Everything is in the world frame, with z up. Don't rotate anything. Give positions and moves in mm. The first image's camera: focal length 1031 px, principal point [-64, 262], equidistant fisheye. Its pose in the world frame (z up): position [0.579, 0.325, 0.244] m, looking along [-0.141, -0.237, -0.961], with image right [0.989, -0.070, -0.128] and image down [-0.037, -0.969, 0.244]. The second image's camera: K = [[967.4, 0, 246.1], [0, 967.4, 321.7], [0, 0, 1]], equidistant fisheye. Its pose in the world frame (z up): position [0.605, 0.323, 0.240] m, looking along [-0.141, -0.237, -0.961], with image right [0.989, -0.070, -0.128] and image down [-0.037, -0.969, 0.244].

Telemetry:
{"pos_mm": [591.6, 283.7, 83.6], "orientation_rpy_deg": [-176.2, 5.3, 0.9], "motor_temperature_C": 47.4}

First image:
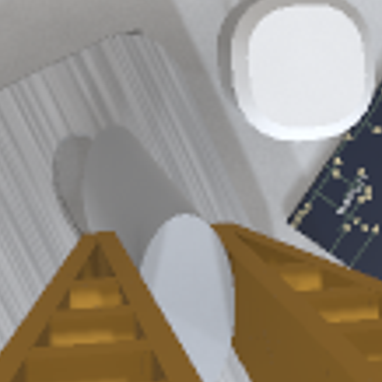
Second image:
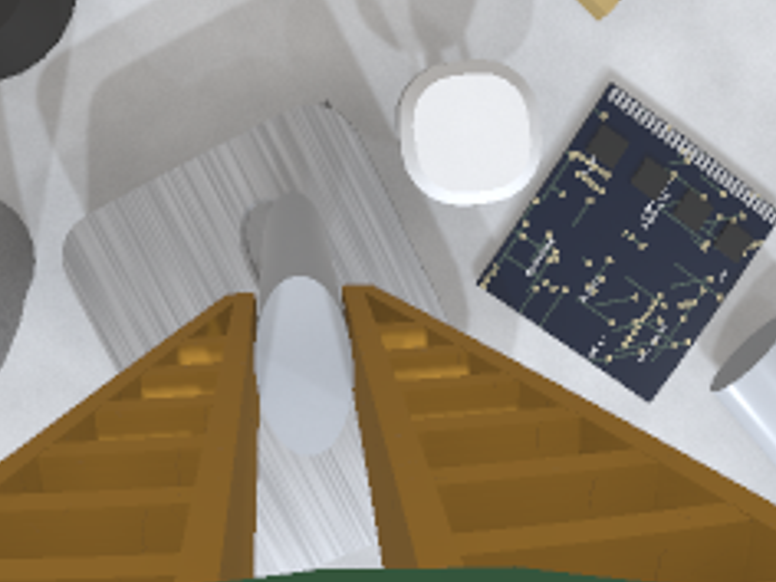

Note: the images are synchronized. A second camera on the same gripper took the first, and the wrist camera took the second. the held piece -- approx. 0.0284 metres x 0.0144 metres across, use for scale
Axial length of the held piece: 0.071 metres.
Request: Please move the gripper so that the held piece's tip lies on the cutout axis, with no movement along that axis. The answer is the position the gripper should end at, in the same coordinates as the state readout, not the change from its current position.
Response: [588.4, 280.1, 83.6]
